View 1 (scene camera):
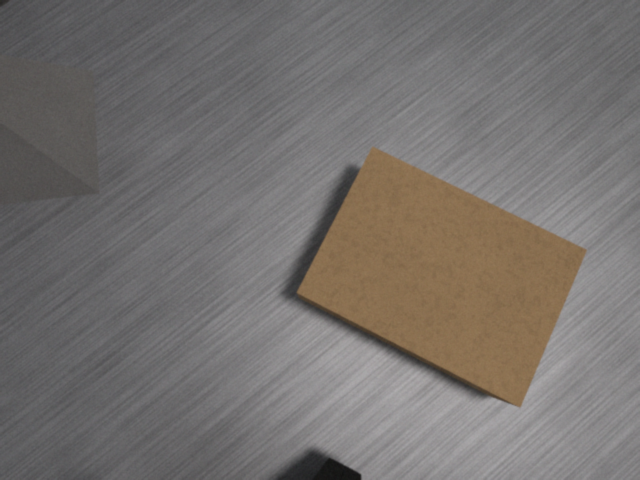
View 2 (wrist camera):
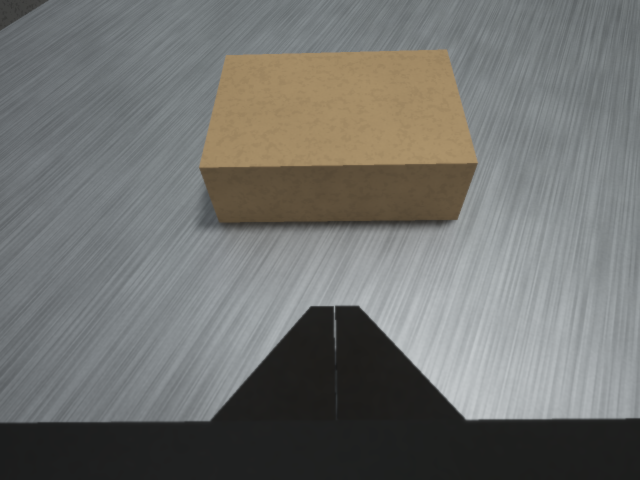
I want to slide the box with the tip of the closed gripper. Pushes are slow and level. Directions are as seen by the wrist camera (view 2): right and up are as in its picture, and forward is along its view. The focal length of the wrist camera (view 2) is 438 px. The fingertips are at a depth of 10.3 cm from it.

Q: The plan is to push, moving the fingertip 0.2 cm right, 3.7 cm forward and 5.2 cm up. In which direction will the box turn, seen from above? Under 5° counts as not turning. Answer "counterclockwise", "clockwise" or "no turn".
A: no turn

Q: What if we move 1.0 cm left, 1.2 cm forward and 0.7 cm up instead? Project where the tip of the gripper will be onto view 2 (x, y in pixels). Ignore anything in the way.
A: (294, 288)
